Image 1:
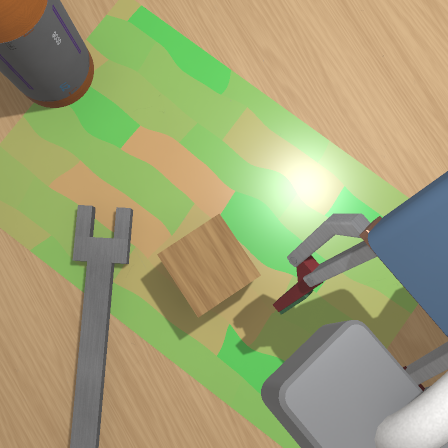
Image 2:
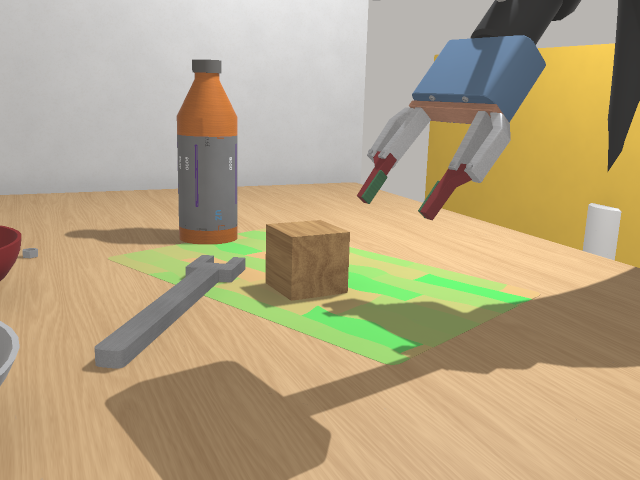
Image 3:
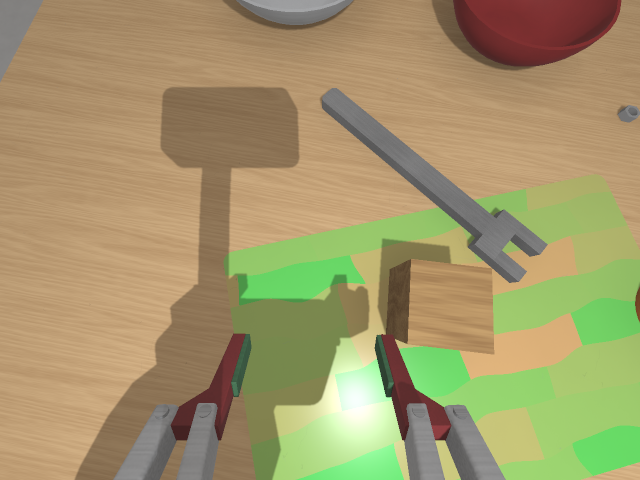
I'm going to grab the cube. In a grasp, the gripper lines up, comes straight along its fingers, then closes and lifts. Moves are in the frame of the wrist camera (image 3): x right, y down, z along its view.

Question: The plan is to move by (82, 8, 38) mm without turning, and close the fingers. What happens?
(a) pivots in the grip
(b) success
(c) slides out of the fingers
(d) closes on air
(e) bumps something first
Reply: b

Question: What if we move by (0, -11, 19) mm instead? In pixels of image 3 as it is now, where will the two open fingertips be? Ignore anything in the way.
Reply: (259, 307) and (368, 308)

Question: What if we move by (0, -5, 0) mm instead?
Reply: (251, 329) and (375, 330)
